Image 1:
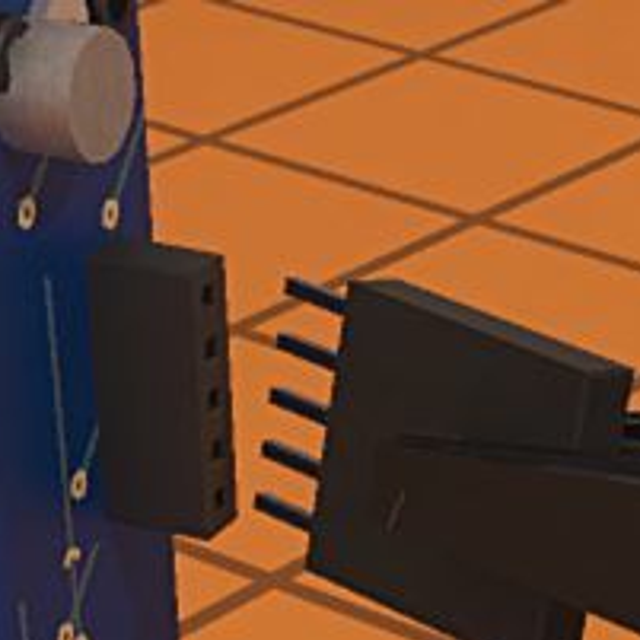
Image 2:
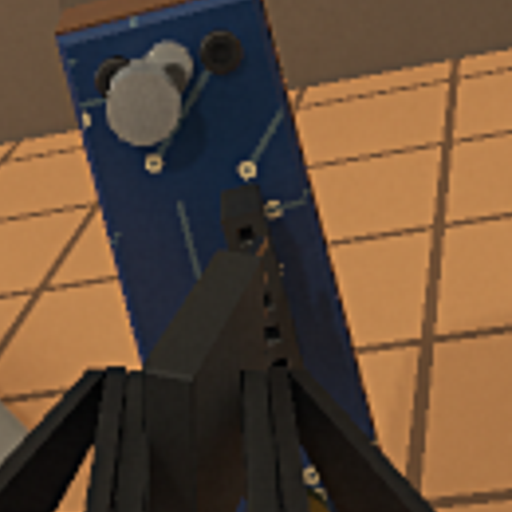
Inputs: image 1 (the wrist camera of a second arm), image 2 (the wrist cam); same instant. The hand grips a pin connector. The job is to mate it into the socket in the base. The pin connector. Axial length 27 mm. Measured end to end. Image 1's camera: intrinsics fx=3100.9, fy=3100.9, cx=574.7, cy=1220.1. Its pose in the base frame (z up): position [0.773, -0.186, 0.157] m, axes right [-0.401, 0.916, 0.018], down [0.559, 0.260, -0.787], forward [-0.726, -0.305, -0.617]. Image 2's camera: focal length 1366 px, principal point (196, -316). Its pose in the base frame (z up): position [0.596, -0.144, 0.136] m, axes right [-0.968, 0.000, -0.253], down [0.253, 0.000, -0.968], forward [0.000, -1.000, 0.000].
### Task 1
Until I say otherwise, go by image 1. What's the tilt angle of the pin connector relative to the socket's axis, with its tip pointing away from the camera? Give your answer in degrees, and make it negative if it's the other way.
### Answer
18
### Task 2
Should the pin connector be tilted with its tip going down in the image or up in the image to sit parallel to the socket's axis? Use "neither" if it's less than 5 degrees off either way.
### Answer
down
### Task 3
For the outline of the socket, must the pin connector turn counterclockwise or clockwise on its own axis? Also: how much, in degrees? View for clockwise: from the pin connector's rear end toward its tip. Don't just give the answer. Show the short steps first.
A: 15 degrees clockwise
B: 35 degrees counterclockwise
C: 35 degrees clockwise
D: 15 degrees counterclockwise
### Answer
Across its tip, its midline runs from (258, 508) to (291, 277)
Matched to the socket, that would run from (279, 502) to (269, 281)
So it's rolled about 15° clockwise
Final answer: D
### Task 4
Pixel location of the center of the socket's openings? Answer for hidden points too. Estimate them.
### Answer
(215, 401)
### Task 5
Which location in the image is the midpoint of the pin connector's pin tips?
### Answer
(274, 394)
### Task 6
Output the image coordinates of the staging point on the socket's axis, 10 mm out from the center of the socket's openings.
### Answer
(352, 428)
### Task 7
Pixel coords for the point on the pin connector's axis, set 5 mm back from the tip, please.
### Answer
(328, 416)
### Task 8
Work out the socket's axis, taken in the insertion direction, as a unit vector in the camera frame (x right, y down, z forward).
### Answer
[-0.92, -0.26, 0.31]
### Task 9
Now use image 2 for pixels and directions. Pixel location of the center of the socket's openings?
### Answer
(263, 301)
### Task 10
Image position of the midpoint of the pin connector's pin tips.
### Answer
(262, 309)
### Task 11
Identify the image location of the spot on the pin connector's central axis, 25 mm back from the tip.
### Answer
(178, 465)
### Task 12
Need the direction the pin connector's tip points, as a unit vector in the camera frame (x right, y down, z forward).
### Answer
[0.32, -0.08, 0.94]
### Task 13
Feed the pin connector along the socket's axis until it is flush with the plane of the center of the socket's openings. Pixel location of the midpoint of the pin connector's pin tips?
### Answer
(260, 289)
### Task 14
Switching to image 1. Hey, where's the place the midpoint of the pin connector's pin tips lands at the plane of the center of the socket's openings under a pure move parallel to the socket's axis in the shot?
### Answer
(214, 382)
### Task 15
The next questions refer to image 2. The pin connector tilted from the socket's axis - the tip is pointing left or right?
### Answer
right
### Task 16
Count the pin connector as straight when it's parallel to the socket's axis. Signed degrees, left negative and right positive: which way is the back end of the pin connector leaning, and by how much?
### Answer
-19°
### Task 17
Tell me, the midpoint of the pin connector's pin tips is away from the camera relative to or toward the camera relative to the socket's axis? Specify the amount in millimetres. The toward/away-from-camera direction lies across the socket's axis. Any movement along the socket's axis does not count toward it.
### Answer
toward, 1.3 mm
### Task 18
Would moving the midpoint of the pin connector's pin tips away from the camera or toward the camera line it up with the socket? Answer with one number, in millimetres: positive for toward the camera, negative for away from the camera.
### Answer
-1.3
